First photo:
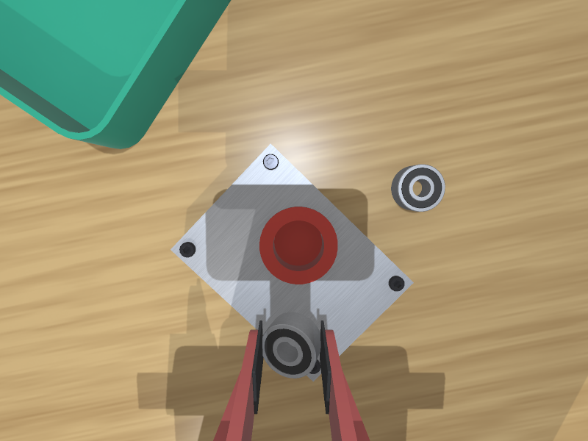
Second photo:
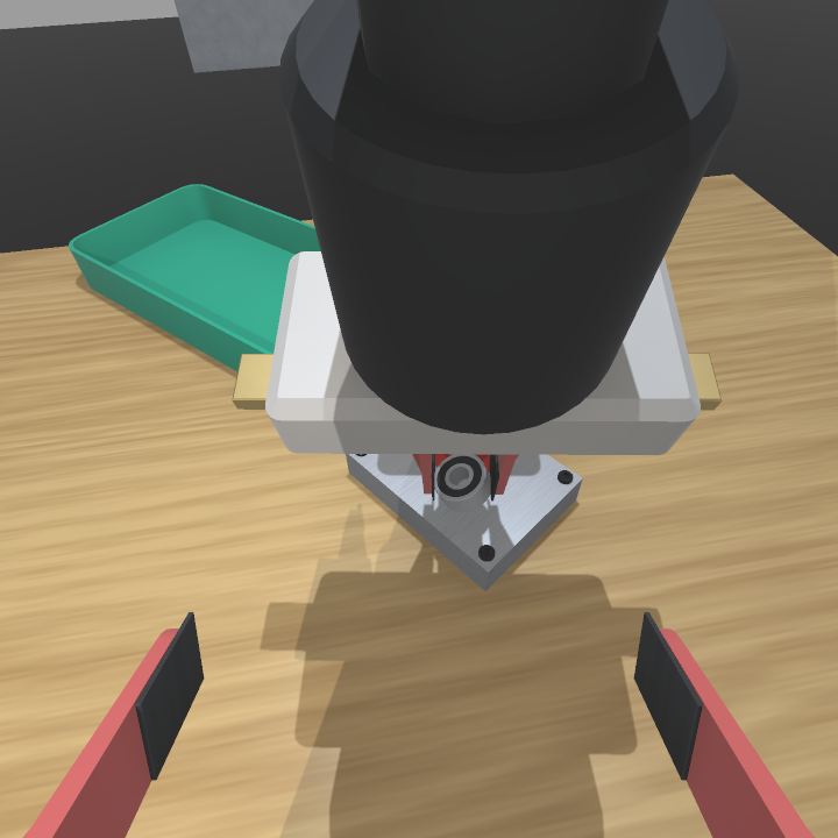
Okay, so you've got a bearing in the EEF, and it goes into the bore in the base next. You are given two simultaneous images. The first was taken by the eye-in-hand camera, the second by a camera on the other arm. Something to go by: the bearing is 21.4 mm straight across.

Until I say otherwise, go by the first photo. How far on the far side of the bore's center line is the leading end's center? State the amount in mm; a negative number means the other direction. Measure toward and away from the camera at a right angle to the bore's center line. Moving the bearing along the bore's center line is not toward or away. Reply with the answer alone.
+33.3
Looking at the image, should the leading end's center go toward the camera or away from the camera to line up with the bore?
Toward
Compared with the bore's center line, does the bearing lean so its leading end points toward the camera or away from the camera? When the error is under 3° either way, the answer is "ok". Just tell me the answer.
Toward
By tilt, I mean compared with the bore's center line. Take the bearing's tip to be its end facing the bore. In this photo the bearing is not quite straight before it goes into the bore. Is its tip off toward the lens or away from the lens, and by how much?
Toward the lens, 5°
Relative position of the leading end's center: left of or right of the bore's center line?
Left
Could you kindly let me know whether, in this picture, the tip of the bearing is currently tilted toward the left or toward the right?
The tip is tilted toward the right.
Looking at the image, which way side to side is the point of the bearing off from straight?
Right
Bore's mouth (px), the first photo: (298, 246)
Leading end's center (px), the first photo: (295, 337)
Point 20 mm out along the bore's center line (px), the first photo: (299, 255)
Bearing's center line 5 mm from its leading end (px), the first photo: (291, 344)
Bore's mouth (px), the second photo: (466, 447)
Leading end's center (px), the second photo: (466, 487)
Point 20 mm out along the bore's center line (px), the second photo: (467, 417)
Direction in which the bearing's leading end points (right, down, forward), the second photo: [0.35, 0.57, 0.75]
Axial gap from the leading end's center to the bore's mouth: 14.7 mm
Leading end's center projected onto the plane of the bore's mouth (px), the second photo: (464, 508)
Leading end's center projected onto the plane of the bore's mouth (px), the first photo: (295, 321)
